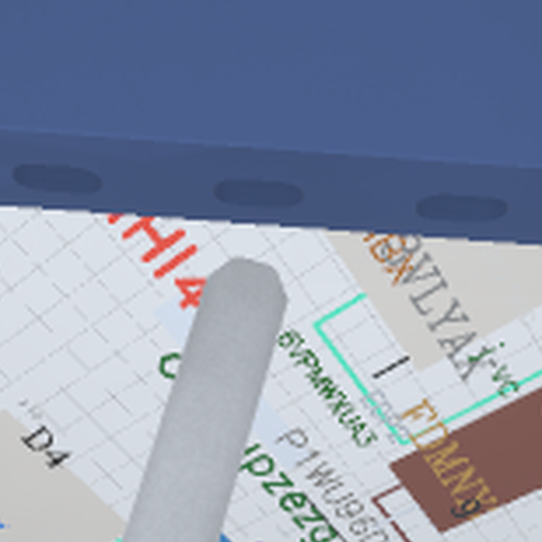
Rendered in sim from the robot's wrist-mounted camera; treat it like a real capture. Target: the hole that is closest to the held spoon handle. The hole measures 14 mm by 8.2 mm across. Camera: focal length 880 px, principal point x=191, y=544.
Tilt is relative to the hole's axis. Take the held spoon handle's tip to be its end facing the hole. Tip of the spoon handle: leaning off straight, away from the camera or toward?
Away
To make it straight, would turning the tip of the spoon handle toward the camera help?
Yes
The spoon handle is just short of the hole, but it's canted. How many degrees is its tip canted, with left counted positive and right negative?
-11.0°
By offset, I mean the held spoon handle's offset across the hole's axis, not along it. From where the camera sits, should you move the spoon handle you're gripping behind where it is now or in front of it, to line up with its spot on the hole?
Behind
